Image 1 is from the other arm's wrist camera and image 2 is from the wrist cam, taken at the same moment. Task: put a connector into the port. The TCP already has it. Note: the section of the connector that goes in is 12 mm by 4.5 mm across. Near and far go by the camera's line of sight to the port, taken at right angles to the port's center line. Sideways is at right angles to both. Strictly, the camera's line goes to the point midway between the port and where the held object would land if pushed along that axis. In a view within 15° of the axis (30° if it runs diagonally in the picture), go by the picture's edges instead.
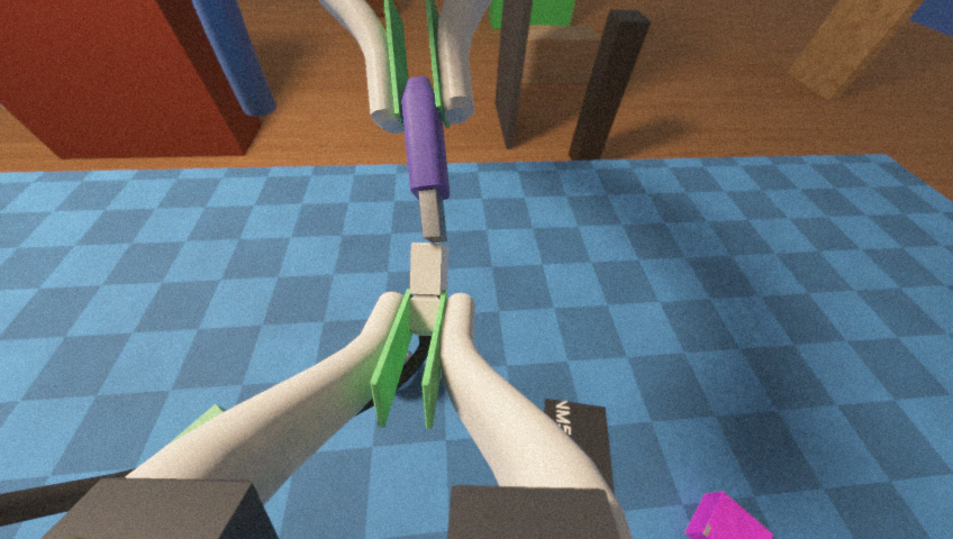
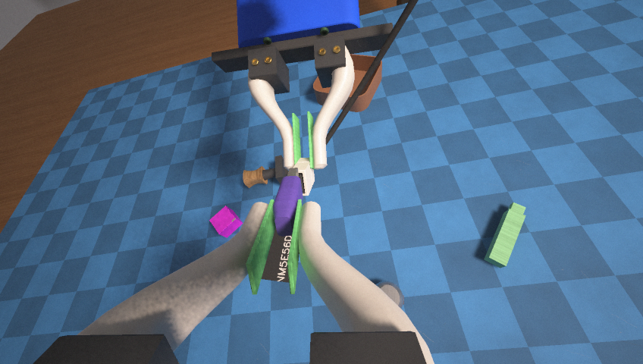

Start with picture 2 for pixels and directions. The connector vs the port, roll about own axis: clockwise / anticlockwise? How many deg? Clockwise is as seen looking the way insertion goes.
clockwise, 1 deg
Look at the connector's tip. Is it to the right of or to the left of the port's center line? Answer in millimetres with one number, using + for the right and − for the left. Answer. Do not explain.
-3.6
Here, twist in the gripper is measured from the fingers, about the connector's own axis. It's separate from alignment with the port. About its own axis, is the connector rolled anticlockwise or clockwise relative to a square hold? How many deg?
anticlockwise, 4 deg
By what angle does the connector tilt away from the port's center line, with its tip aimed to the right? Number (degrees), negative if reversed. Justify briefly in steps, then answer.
Tip at (295, 178)
30 mm back along its center line: (287, 209)
If it were straight, that would be at (277, 206)
The difference has a component of 10.5 px to the right
At about 2.45 px/mm, that's 10.5 / 2.45 = 4.3 mm
Its rear end leans asin(4.3 / 30) = 8° that way, so its tip points to the left
=> -8
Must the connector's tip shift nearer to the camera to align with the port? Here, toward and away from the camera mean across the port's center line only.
no
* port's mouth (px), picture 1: (431, 244)
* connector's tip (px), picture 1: (435, 239)
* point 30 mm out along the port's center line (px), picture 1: (434, 135)
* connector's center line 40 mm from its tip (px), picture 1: (421, 93)
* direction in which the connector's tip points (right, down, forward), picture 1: [0.10, 0.99, -0.04]
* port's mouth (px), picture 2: (299, 183)
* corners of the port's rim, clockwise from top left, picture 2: (293, 173), (302, 172), (305, 193), (296, 193)
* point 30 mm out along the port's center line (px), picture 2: (283, 212)
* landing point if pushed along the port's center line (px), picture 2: (295, 177)
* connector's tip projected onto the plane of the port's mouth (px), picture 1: (435, 244)
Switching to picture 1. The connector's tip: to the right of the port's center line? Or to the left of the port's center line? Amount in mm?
right, 1.2 mm
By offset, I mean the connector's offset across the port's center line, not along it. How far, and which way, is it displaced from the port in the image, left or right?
1.2 mm right
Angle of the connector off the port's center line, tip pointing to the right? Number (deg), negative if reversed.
7
